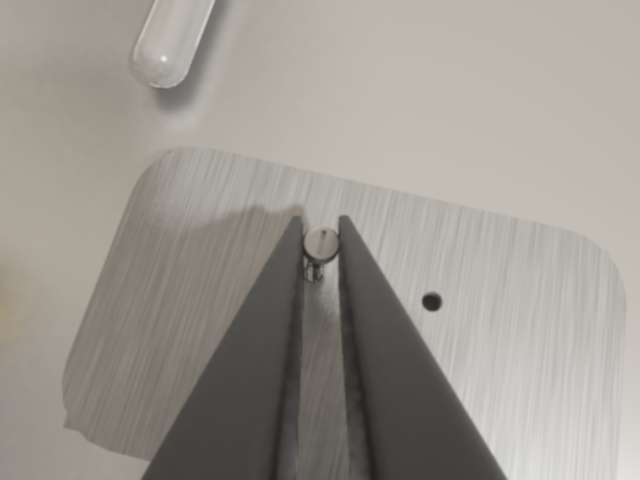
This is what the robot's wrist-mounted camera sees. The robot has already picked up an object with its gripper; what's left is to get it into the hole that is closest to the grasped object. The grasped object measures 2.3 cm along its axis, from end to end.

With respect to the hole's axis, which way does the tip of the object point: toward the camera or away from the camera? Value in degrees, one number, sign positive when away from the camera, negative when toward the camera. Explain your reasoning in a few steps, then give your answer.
Tip at (312, 274)
20 mm back along its center line: (320, 246)
If it were straight, that would be at (314, 246)
The difference has a component of 0.3 px toward the camera
At about 4.68 px/mm, that's 0.3 / 4.68 = 0.1 mm
Its top leans asin(0.1 / 20) = 0° that way
Final answer: 0

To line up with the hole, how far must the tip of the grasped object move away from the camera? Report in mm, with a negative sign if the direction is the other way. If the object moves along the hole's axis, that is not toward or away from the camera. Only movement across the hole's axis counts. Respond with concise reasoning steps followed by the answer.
Tip at (312, 274), hole at (312, 273)
Gap along the axis ≈ 1.9 mm
Pushed straight in, it lands at (312, 276)
Its miss has a component of 3.1 px toward the camera
Scale that way ≈ 4.04 px/mm
Offset = 3.1 / 4.04 = 0.8 mm
Final answer: 0.8
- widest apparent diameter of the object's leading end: 17 px
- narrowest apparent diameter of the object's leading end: 16 px
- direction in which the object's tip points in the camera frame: [-0.09, 0.33, 0.94]
